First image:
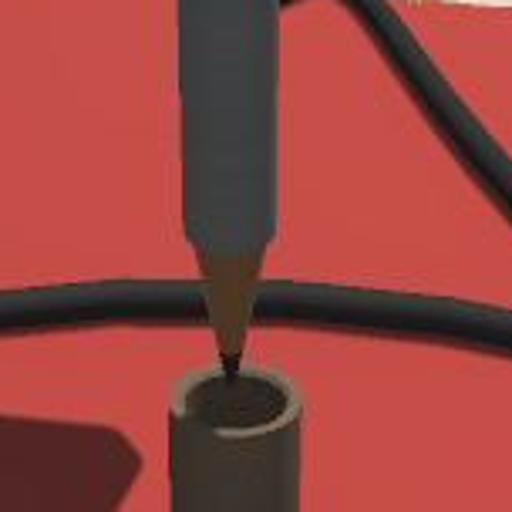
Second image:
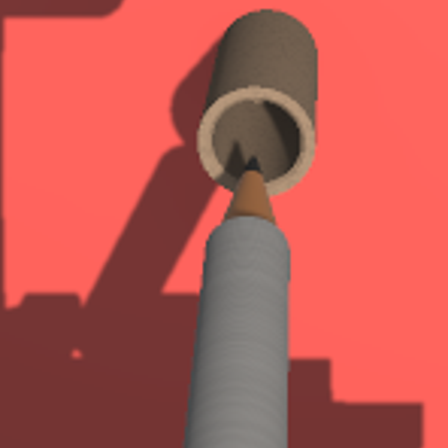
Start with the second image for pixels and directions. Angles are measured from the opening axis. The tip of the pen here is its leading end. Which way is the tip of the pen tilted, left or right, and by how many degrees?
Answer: Left, 2 degrees

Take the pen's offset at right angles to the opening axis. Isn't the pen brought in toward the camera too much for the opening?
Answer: No

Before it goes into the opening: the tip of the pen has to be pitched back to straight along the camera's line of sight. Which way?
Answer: Away from the lens

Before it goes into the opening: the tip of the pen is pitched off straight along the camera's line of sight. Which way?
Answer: Toward the lens
